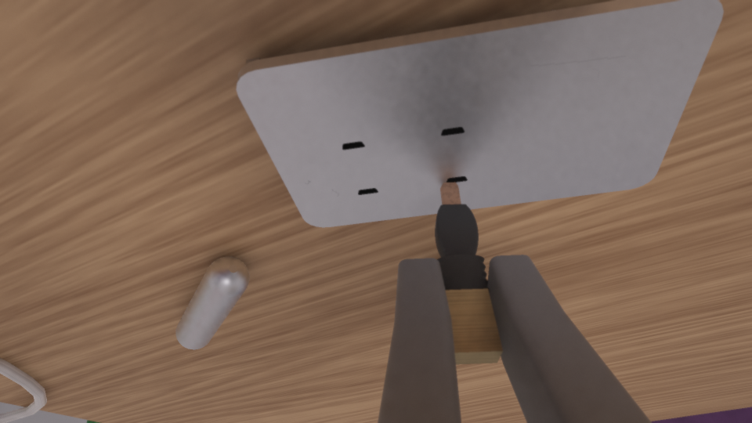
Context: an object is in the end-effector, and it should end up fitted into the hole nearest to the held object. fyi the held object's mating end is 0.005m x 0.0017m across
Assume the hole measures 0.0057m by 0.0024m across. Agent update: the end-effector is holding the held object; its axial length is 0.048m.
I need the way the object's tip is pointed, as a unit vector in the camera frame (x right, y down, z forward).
[-0.03, -0.82, 0.58]
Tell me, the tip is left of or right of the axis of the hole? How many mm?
left, 2 mm
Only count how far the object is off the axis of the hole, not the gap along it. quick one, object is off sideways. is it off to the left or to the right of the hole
to the left
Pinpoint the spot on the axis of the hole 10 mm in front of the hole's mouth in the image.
[461, 210]
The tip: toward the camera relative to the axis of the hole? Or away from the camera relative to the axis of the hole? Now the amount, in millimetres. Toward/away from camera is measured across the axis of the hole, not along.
away, 1 mm
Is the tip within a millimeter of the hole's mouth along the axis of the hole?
yes
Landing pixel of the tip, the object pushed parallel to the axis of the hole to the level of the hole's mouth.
[449, 183]
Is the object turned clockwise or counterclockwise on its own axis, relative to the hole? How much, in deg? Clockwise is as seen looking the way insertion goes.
clockwise, 9°
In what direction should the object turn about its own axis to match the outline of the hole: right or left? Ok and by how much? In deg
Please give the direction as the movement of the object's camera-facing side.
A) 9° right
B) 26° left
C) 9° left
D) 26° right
C
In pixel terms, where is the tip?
[449, 184]
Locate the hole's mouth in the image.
[456, 179]
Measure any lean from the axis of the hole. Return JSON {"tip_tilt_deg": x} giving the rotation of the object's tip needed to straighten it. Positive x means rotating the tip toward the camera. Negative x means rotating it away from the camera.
{"tip_tilt_deg": 2}
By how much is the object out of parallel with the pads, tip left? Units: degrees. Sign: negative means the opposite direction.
0
